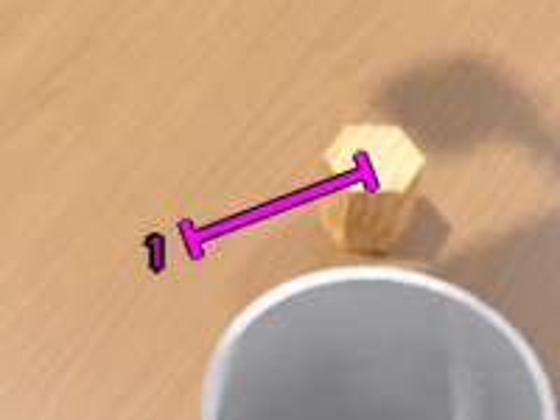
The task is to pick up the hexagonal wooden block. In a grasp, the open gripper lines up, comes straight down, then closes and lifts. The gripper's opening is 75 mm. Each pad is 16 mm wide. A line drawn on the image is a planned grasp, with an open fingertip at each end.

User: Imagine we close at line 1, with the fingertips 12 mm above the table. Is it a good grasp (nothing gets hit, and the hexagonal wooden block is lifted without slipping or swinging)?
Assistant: No.
